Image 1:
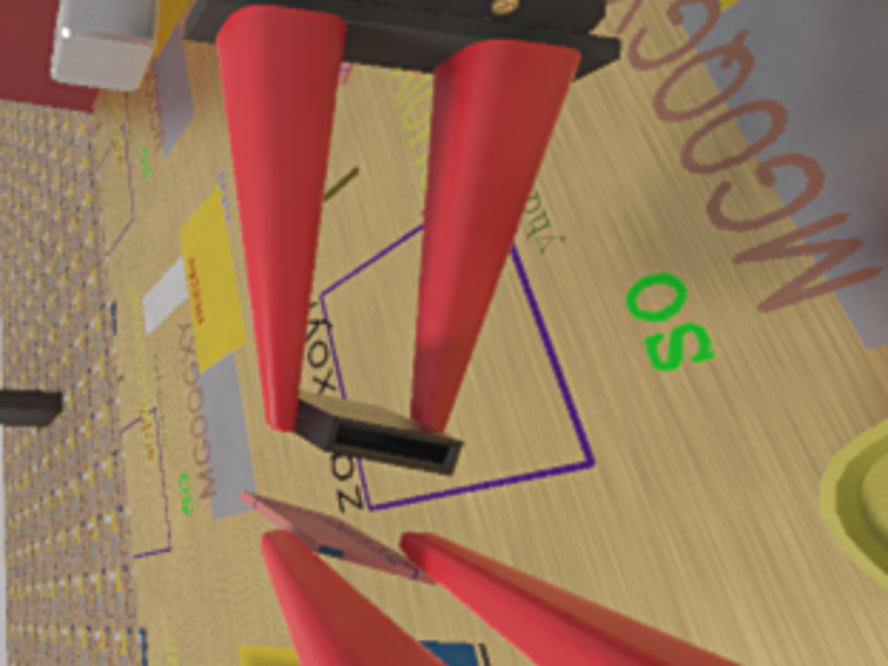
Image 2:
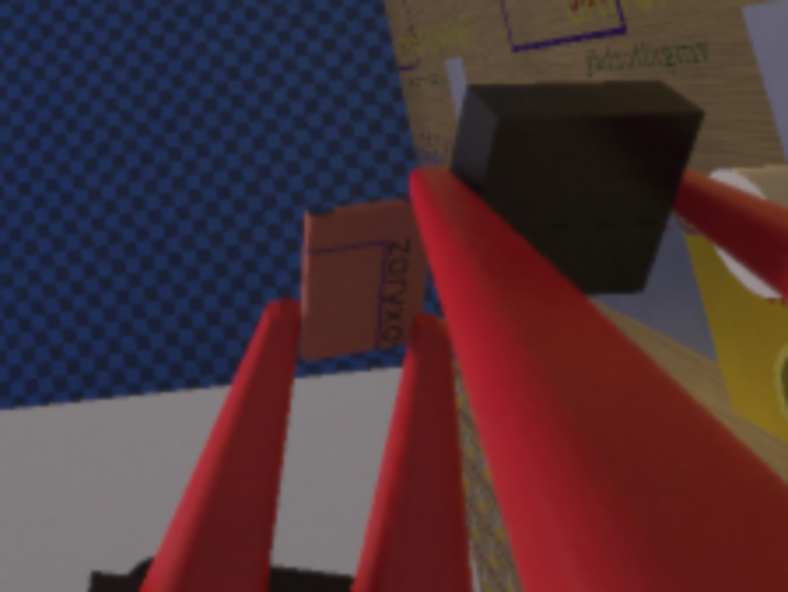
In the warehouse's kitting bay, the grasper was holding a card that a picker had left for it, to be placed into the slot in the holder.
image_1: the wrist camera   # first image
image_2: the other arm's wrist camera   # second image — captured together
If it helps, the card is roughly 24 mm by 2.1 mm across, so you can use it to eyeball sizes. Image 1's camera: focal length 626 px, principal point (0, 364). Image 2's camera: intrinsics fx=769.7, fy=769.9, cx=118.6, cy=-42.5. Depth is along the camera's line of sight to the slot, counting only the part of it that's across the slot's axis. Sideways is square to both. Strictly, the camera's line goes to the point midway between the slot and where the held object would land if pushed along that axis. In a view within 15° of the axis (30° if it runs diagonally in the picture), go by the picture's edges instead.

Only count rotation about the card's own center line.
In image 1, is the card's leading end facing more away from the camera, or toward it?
away
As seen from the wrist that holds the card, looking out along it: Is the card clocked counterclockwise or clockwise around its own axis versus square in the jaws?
clockwise
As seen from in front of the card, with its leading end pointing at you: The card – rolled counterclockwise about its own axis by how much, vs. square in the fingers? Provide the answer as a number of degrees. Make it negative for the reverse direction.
16
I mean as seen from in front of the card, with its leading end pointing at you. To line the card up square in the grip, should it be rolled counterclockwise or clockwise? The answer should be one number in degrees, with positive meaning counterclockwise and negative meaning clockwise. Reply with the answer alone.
-16
